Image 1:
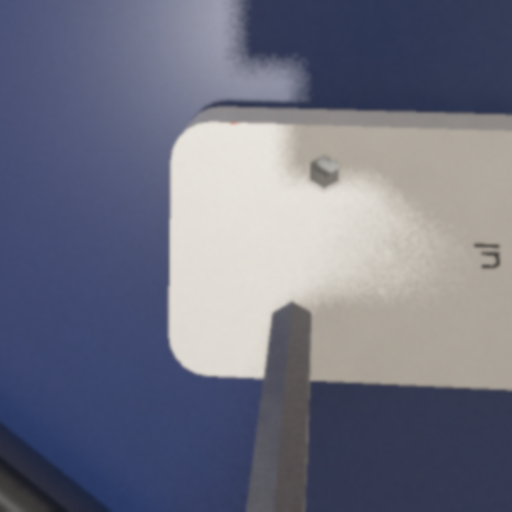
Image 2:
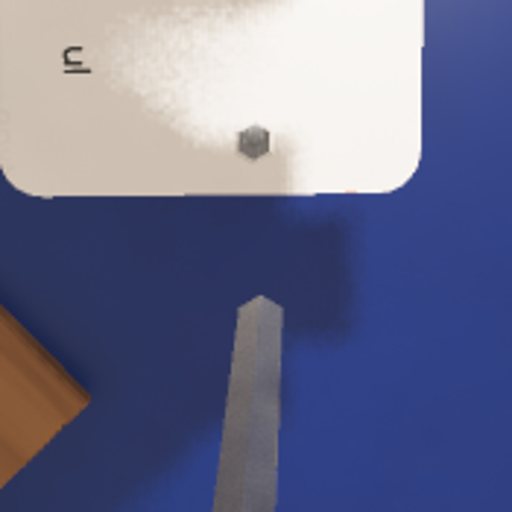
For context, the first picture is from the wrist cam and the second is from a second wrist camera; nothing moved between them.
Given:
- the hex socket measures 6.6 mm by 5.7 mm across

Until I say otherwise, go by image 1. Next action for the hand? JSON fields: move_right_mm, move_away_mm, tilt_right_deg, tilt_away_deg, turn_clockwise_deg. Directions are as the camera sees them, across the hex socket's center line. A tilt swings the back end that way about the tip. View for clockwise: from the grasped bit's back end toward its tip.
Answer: {"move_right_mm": 0.6, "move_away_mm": 1.0, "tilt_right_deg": -3, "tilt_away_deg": 0, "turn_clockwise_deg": 1}
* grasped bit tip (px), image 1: [292, 322]
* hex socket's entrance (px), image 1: [324, 172]
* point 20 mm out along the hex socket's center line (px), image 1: [316, 214]
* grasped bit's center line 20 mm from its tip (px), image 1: [283, 424]
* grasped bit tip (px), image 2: [260, 318]
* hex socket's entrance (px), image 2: [254, 143]
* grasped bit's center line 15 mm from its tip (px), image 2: [254, 396]
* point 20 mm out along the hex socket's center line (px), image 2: [255, 186]
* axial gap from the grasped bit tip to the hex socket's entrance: 57.0 mm
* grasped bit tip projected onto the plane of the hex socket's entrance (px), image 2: [256, 149]
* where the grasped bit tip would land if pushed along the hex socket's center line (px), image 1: [321, 167]
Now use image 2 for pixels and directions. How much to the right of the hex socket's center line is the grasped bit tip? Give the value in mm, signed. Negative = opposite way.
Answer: 0.4
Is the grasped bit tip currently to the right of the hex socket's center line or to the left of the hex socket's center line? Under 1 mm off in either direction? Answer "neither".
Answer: neither
